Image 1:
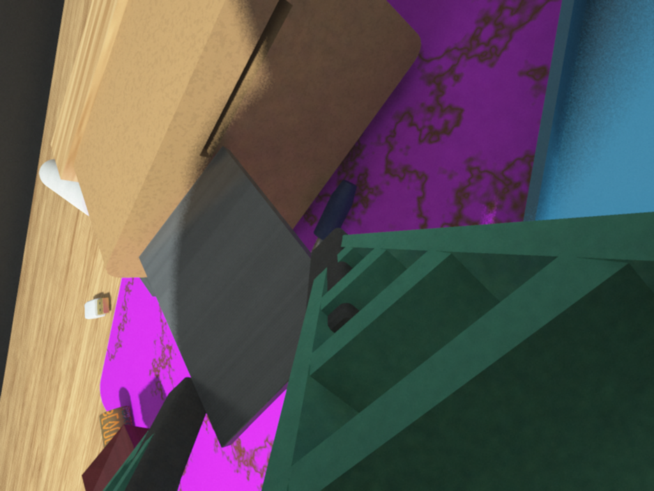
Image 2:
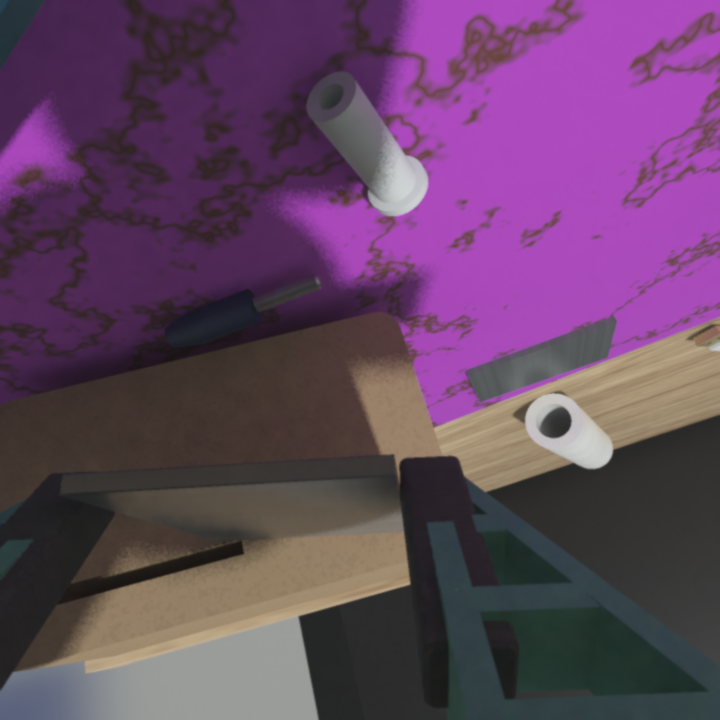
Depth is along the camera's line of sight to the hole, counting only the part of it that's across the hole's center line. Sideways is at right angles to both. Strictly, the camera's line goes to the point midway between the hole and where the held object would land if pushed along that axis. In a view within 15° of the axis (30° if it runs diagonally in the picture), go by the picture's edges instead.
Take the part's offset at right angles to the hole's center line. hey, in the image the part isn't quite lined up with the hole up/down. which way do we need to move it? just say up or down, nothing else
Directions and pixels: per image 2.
down

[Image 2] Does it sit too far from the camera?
No.

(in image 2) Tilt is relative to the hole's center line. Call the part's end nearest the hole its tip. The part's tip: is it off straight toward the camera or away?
Toward, by 3°.

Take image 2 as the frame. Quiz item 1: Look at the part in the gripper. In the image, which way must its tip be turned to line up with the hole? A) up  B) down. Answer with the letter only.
B

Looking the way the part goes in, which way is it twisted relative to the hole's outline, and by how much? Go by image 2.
Clockwise, 12°

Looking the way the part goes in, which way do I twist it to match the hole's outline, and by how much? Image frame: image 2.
Counterclockwise, 12°

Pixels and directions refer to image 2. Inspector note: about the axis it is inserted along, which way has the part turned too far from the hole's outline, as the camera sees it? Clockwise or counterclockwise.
clockwise
